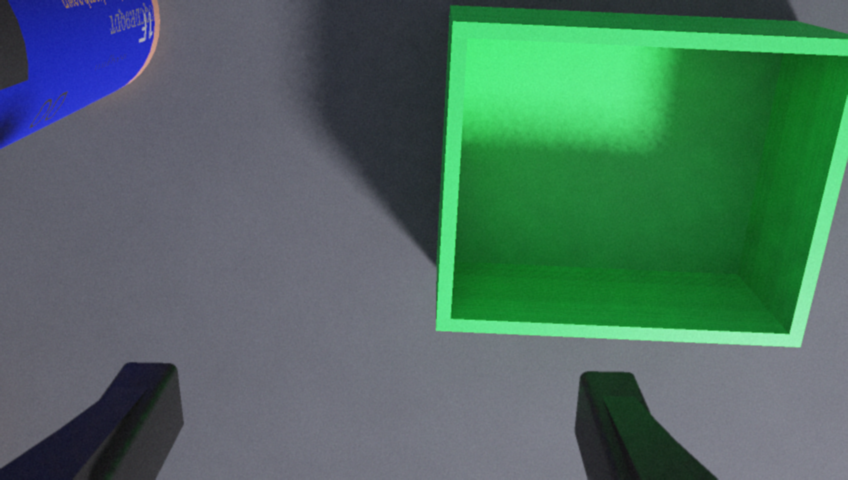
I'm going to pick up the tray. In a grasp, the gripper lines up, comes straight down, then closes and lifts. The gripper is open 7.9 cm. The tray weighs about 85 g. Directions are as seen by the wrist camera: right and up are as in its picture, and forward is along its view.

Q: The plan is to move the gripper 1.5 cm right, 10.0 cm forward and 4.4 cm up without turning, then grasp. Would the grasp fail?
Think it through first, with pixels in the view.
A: Open fingertips: (323, 199) and (564, 204)
Their height above the table: 1.0 cm
Way in: clear.
The fingers overlap it by 3.7 cm from their tips.
Width at the pads: 0.3 cm
Once gripped, the pads press on it head-on.
Weight: about 85 g
Center of mass: (617, 167), 5.5 cm horizontally from the middle of where it's gripped
The pads can hold that.
Answer: No.

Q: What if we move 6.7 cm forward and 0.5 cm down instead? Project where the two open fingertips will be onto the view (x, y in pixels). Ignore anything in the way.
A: (253, 365) and (531, 371)

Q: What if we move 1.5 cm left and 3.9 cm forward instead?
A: (169, 364) and (484, 370)

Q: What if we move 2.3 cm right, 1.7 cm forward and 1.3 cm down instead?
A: (306, 440) and (663, 447)

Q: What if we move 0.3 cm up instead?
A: (181, 382) and (576, 390)

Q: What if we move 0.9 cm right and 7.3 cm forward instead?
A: (289, 346) and (558, 351)

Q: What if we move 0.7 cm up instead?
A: (181, 360) and (576, 367)
